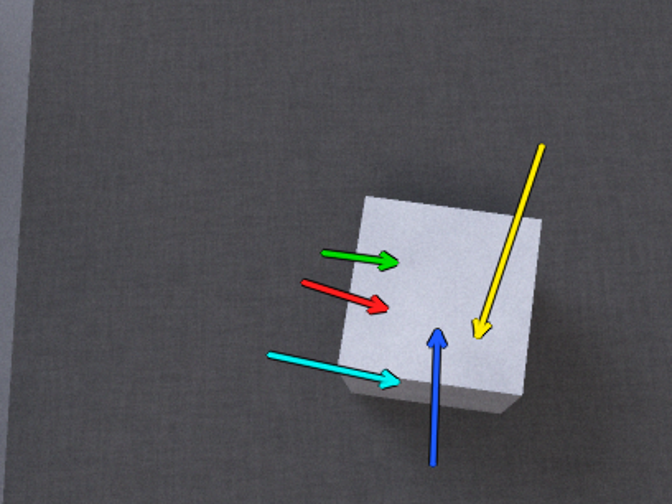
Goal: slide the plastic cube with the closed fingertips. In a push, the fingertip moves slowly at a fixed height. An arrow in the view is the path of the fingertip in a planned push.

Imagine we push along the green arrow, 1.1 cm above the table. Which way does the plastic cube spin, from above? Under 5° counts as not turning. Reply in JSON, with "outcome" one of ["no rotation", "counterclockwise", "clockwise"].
{"outcome": "clockwise"}
